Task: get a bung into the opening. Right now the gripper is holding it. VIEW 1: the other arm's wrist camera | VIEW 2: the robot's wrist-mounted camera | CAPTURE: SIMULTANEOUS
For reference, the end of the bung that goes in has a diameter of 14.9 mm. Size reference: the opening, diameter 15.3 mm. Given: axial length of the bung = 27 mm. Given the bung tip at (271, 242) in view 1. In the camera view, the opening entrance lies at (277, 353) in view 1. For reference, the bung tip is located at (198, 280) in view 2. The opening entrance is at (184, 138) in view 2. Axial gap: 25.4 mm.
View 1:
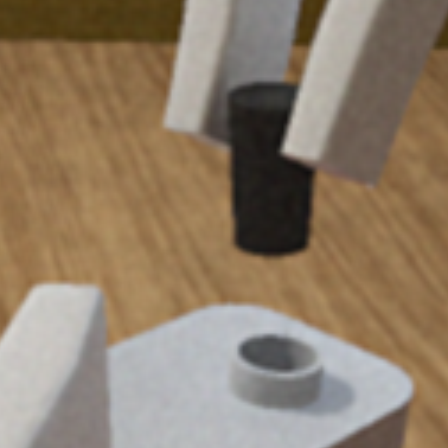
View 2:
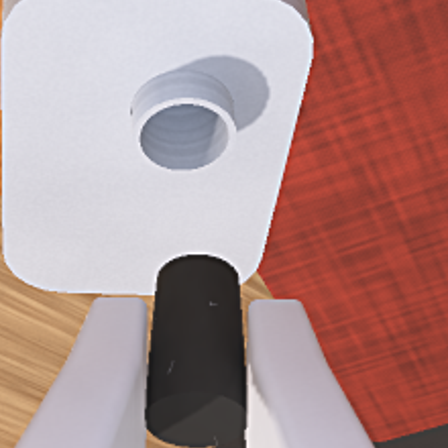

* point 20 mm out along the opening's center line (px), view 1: (288, 256)
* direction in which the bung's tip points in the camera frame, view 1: [-0.03, 0.90, 0.44]
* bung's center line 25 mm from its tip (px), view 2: (196, 410)
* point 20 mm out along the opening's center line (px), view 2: (191, 224)
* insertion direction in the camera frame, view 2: [-0.07, -0.79, 0.60]
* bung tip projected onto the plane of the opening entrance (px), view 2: (188, 170)
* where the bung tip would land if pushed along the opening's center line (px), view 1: (258, 369)
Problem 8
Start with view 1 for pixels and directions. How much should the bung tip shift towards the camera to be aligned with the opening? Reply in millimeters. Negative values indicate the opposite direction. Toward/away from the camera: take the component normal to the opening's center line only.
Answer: -7.1
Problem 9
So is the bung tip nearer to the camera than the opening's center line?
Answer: yes
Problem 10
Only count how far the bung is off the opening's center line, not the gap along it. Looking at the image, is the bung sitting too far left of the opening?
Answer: Yes
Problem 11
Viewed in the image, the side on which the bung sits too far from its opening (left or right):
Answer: Left
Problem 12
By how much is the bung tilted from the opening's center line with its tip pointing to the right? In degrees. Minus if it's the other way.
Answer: 5
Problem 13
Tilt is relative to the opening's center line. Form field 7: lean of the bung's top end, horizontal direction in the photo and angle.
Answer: Left, 5°
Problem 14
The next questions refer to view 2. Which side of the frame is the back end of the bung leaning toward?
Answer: Left
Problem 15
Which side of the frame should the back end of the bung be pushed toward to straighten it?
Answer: Right
